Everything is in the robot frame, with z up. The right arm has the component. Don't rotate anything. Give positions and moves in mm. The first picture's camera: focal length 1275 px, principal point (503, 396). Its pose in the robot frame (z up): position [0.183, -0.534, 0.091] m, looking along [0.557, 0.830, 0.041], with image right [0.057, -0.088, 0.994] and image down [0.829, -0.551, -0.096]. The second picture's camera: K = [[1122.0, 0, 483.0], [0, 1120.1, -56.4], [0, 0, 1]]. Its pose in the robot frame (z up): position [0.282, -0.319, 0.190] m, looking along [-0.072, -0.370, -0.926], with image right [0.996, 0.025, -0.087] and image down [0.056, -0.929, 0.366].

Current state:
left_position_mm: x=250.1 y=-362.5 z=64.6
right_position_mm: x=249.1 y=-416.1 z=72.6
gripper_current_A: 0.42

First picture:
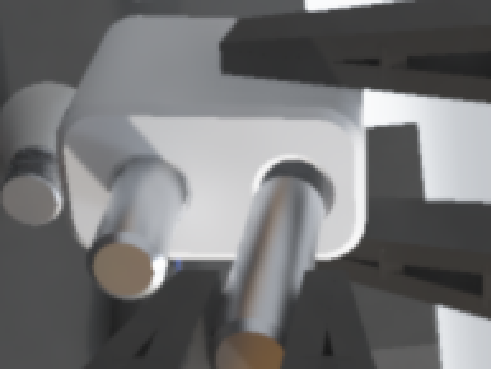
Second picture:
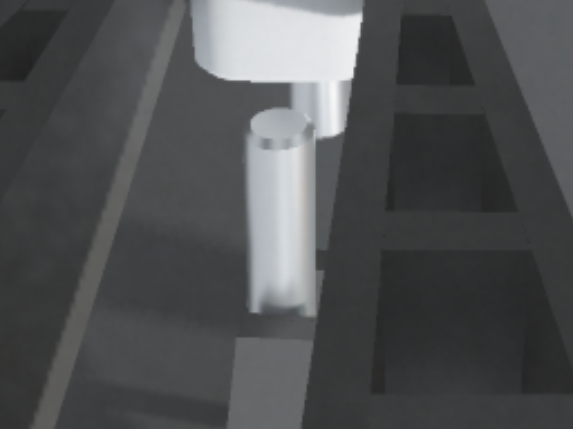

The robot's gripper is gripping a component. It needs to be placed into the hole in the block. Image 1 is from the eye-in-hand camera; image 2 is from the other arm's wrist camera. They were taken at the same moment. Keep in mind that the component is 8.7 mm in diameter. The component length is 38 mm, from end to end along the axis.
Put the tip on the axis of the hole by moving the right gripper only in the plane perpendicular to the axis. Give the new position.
x=251.9 y=-416.1 z=72.4
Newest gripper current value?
0.42 A
